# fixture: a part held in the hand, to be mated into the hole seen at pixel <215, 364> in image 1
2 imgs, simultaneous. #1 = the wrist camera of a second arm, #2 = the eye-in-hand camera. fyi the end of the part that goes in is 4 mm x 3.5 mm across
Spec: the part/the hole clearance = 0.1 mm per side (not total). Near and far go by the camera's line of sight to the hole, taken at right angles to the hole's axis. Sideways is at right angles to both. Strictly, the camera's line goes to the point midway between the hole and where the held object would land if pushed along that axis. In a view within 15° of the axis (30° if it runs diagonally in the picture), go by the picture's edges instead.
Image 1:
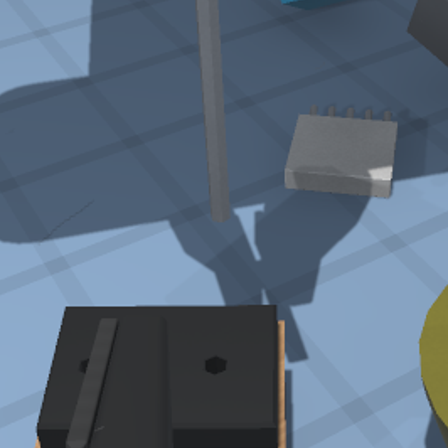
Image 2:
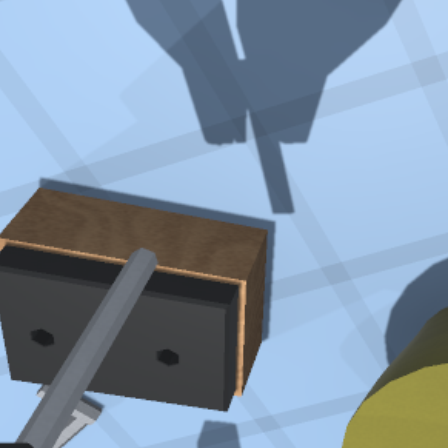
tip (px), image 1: (220, 217)
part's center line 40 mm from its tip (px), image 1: (208, 36)
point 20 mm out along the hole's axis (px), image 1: (208, 282)
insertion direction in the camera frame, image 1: [0.02, 0.79, 0.61]
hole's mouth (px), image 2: (167, 357)
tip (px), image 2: (145, 257)
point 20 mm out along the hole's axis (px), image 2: (129, 437)
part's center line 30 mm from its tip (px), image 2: (66, 389)
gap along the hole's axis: 8 mm
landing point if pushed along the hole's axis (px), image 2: (163, 227)
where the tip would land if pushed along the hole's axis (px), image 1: (222, 248)
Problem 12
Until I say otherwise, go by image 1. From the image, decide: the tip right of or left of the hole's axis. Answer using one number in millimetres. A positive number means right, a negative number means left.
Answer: 3
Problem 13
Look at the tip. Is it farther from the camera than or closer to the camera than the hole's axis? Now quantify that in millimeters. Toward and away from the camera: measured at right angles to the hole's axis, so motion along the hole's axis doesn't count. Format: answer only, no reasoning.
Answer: farther, 30 mm
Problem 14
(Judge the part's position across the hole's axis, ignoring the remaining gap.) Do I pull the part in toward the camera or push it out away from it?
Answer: Pull it in toward the camera, 30 mm.
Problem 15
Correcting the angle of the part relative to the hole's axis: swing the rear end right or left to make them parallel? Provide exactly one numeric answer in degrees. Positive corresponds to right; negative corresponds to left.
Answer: 0
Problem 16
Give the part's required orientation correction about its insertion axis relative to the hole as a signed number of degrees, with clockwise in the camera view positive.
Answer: 14°
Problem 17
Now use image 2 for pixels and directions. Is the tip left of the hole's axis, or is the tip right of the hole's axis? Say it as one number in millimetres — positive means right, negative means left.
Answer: -11
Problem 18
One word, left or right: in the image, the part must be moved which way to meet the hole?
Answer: right
